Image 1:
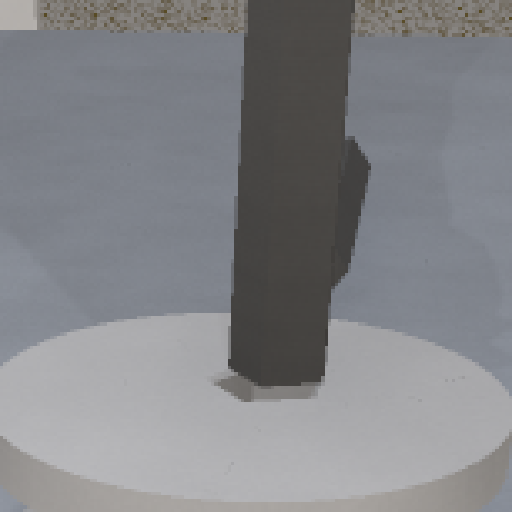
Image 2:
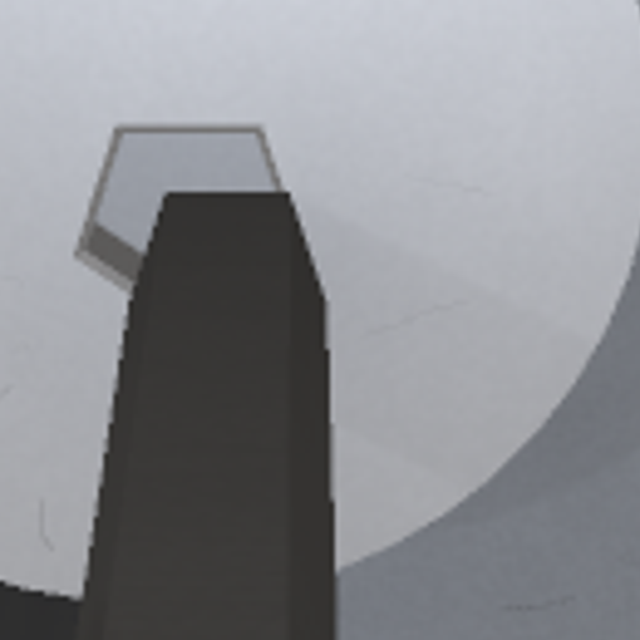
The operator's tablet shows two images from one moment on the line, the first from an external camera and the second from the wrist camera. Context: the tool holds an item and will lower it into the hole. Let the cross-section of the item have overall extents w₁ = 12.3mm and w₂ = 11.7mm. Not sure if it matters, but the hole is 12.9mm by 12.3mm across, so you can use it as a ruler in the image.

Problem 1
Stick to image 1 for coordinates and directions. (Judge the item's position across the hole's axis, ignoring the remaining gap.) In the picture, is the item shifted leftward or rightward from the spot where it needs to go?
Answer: It's shifted rightward.
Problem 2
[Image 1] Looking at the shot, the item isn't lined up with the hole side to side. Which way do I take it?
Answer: Left
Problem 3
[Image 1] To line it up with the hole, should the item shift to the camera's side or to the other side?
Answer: the camera's side
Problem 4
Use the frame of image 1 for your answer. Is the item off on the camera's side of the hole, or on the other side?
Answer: the other side
